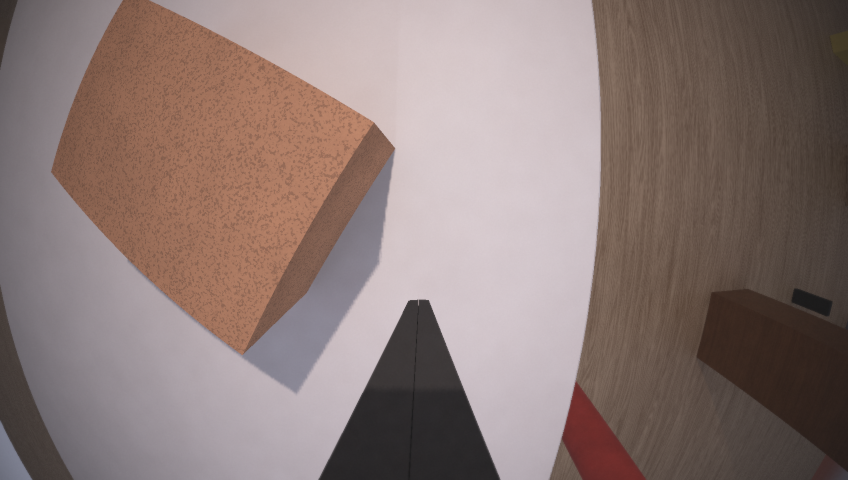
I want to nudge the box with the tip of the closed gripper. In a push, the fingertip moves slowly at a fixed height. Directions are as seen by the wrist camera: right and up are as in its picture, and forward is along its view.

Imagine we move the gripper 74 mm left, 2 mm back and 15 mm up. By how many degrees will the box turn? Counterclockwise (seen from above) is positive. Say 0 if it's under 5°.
-9

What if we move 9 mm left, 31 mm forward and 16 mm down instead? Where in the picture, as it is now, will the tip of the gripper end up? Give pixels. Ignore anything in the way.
[400, 324]

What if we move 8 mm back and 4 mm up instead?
[418, 296]

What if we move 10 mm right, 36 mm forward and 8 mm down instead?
[441, 307]

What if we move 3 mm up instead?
[418, 296]

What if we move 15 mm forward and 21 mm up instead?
[419, 248]

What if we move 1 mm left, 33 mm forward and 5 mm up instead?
[417, 281]

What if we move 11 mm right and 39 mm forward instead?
[442, 289]
